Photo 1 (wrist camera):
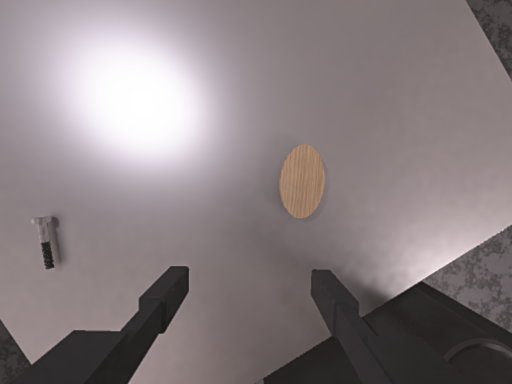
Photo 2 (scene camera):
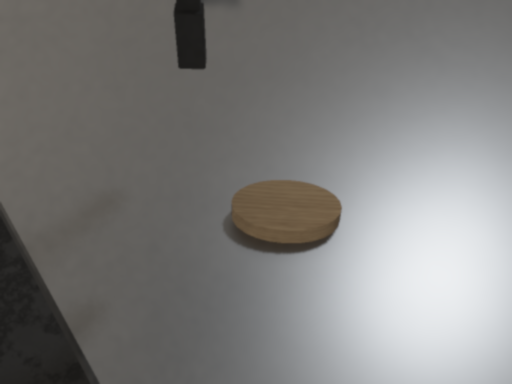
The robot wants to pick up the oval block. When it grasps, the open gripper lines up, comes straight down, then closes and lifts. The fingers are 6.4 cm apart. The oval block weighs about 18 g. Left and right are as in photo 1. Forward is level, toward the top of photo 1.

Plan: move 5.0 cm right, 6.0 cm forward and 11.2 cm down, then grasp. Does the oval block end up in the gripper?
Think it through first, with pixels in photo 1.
Open fingertips: [270, 173] and [335, 175]
Their height above the table: 0.6 cm
Way in: clear.
The fingers overlap it by 0.7 cm from their tips.
Width at the pads: 4.0 cm
Once gripped, the pads press on it head-on.
Weight: about 18 g
Center of mass: [301, 181], 0.7 cm horizontally from the middle of where it's gripped
The pads can hold that.
Answer: Yes.

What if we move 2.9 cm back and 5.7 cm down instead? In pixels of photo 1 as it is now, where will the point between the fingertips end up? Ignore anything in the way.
[251, 289]

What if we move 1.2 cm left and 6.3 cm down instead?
[236, 249]

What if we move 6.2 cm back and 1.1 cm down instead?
[250, 378]

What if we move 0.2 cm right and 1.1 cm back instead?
[253, 301]

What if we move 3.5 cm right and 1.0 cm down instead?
[311, 273]

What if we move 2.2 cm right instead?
[291, 281]

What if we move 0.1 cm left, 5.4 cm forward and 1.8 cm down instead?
[248, 179]

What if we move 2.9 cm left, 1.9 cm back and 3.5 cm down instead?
[208, 289]
